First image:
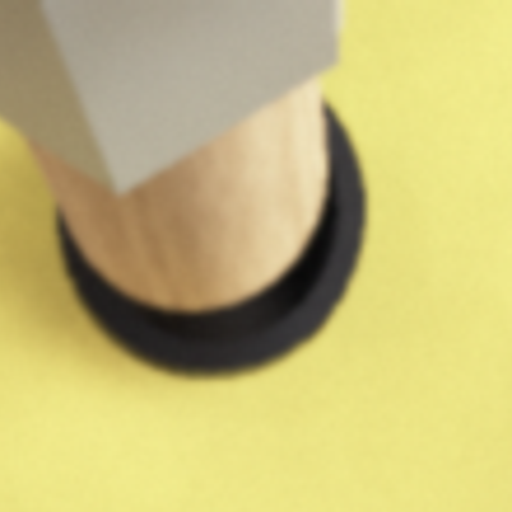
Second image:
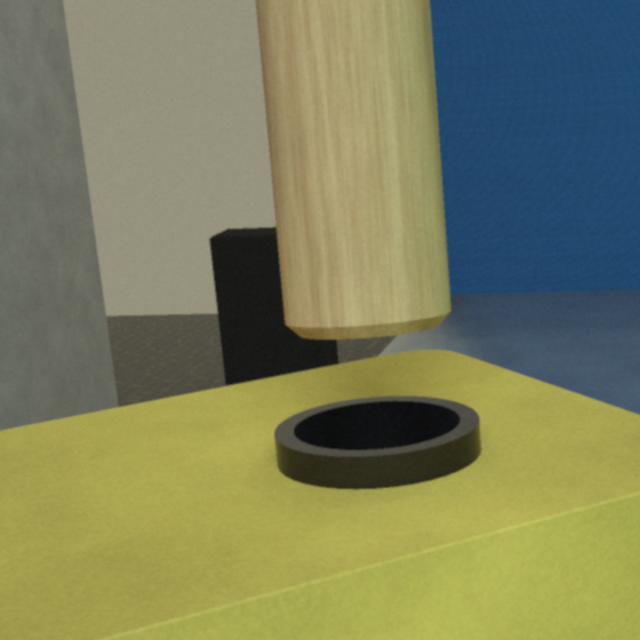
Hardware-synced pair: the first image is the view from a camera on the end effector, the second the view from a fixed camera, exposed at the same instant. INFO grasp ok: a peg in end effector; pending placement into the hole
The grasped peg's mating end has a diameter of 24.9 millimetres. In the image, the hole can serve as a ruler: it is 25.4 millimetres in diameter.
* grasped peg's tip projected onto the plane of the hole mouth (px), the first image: (187, 211)
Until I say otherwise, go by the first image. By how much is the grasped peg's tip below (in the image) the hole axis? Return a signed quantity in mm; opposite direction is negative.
0.1
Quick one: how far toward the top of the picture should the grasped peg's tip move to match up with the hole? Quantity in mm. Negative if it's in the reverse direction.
0.1
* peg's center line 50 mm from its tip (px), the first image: (147, 11)
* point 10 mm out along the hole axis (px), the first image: (217, 185)
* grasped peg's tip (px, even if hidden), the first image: (193, 175)
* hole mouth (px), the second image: (376, 424)
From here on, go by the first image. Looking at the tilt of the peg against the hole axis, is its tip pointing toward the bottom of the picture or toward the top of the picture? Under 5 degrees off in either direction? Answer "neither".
neither
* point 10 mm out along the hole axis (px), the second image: (371, 360)
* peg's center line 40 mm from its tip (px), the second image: (347, 55)
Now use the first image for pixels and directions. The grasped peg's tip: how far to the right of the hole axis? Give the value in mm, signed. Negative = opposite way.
-2.5
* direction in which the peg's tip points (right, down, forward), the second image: [0.07, 0.98, 0.18]
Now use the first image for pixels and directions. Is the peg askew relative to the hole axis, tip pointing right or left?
right
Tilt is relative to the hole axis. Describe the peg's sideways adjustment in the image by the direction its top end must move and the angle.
Right, 6°
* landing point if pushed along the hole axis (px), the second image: (376, 419)
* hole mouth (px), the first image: (212, 210)
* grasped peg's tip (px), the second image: (369, 329)
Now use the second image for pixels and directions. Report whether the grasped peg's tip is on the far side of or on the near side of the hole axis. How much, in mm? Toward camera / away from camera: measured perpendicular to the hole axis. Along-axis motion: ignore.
far side, 2.5 mm
